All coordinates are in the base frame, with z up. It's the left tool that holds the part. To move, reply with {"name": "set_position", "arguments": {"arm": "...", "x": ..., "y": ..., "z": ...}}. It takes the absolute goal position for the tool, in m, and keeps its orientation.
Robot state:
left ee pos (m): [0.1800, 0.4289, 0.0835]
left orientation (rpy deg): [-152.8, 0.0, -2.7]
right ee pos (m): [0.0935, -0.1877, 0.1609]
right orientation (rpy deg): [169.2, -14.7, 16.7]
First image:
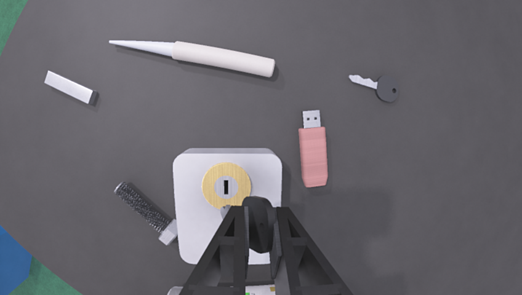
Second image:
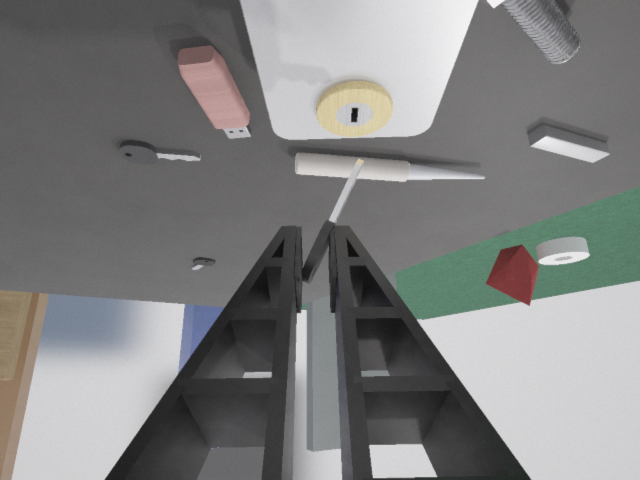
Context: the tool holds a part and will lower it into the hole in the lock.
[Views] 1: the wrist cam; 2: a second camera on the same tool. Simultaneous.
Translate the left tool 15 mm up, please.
{"name": "set_position", "arguments": {"arm": "left", "x": 0.1800, "y": 0.4289, "z": 0.0985}}

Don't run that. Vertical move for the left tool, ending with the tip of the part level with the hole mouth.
{"name": "set_position", "arguments": {"arm": "left", "x": 0.1800, "y": 0.4289, "z": 0.0597}}
